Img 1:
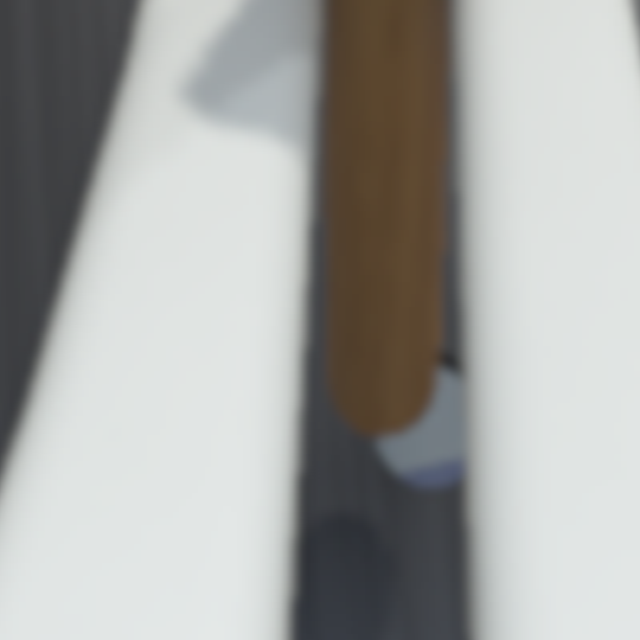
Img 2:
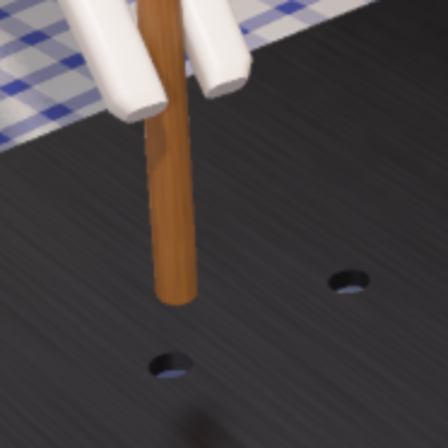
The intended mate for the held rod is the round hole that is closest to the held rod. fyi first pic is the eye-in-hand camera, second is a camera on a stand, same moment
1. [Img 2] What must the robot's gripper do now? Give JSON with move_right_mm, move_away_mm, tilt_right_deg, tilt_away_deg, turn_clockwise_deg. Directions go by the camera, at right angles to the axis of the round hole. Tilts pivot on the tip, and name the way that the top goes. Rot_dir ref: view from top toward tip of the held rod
{"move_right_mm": -1.9, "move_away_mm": -1.2, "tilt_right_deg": -4, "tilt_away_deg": 8, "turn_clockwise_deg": 0}
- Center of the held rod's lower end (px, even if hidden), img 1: [382, 380]
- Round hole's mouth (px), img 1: [430, 418]
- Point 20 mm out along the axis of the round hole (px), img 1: [447, 284]
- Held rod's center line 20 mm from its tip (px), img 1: [385, 145]
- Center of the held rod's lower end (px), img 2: [177, 295]
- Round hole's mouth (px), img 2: [170, 365]
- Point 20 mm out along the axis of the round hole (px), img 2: [146, 212]
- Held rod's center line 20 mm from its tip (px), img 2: [168, 150]
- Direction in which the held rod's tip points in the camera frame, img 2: [-0.05, 0.75, 0.66]
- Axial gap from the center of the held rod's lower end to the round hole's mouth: 8.2 mm
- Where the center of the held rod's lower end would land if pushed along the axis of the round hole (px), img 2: [186, 356]
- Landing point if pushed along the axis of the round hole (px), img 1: [378, 431]
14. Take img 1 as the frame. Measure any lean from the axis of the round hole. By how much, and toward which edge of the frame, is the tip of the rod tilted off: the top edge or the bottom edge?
8.7° toward the bottom edge
